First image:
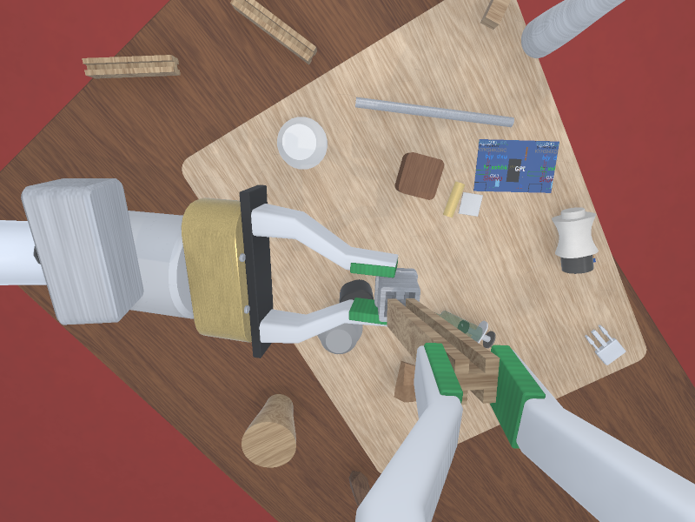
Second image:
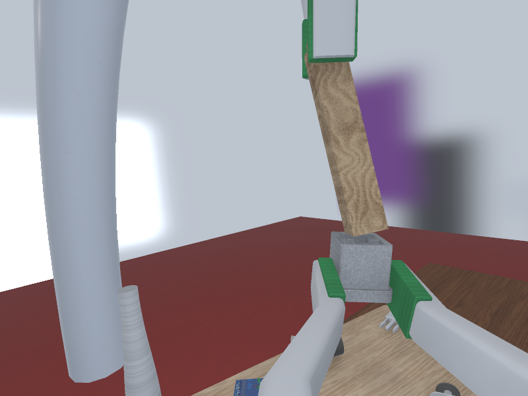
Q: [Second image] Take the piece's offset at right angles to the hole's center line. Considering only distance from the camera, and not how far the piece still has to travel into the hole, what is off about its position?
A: It is too far from the camera
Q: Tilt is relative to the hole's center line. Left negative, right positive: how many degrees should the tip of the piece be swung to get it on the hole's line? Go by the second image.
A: -17°
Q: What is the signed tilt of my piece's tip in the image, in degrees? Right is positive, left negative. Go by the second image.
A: 17°
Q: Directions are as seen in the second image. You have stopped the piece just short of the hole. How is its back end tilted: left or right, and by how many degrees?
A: Left, 17°
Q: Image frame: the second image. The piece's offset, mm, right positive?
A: 2.2 mm
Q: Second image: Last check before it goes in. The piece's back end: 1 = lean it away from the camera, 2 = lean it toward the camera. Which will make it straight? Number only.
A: 2
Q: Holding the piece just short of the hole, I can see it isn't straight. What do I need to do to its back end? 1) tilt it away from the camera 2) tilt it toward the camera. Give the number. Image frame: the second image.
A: 2
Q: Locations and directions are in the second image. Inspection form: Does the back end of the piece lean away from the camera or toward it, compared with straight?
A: The back end leans 4° away from the camera.
